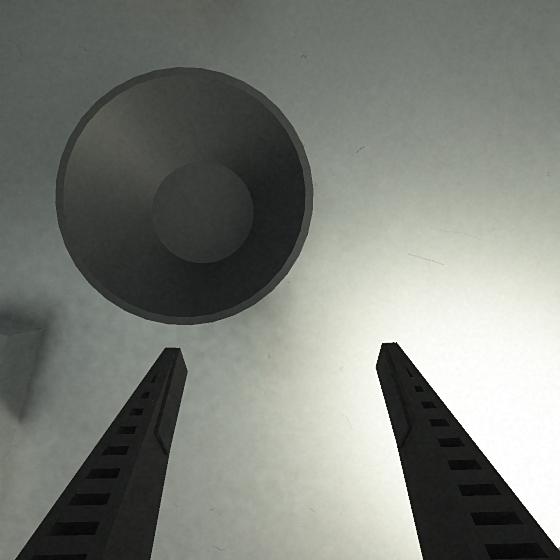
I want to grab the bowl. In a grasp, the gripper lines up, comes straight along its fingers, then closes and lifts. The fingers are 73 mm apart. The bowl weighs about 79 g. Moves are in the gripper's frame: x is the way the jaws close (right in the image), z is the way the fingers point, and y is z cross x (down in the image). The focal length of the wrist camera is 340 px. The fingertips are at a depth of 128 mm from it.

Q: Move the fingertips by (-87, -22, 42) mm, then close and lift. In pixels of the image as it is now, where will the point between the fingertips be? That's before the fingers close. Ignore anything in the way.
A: (75, 251)

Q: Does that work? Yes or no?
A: No

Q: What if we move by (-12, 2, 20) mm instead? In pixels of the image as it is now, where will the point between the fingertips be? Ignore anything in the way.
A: (252, 321)

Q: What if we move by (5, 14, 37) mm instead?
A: (291, 312)
